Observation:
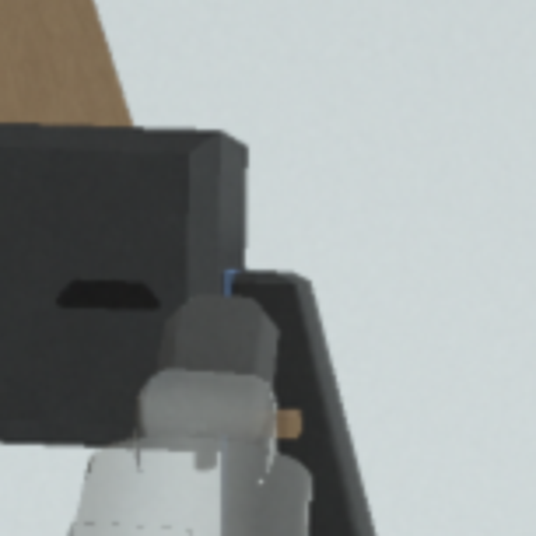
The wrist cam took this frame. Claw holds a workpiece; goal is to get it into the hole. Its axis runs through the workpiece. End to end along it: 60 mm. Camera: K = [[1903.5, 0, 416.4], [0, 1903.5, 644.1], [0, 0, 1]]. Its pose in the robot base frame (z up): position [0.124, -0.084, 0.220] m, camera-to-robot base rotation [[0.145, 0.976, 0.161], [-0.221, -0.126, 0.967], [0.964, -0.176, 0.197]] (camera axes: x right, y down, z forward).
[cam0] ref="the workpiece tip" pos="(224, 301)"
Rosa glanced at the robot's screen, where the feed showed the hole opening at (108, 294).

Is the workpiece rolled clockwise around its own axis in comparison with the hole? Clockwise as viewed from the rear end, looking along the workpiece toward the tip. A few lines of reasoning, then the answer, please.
Across its tip, its midline runs from (188, 299) to (260, 304)
Matched to the hole, that would run from (188, 301) to (260, 302)
So it's rolled about 4° clockwise
Answer: Yes

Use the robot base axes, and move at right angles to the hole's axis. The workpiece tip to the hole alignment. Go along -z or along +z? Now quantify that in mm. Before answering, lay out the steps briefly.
Move right ≈ -14.8 mm, along [0.15, -0.28, 0.95]
Move toward the bottom of the picture ≈ -0.8 mm, along [0.99, 0.04, -0.14]
z: -14.8 × 0.95 + -0.8 × -0.14 = -13.9 mm
Answer: 13.9 mm -z

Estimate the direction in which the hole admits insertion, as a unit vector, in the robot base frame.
[0.00, 0.96, 0.28]

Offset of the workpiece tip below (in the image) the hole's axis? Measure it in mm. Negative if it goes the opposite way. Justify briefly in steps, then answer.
Tip at (224, 301), hole at (108, 294)
Gap along the axis ≈ 25.4 mm
Pushed straight in, it lands at (268, 303)
Its miss has a component of 8.9 px toward the bottom of the picture
Scale that way ≈ 11.11 px/mm
Offset = 8.9 / 11.11 = 0.8 mm
Answer: +0.8

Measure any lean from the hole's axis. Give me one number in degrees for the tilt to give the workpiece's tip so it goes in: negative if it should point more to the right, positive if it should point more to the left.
-3°

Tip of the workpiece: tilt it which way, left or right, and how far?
3° to the right

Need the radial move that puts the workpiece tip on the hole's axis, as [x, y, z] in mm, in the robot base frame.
[-2.9, 4.1, -13.9]

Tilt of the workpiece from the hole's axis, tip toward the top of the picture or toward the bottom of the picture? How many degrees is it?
31° up

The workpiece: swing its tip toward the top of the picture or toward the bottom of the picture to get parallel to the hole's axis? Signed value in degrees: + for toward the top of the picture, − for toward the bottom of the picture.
-31
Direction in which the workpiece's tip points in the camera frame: [0.00, -0.65, 0.76]
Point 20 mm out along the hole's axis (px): (54, 292)
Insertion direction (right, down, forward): [0.06, -0.17, 0.98]
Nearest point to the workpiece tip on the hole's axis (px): (37, 291)
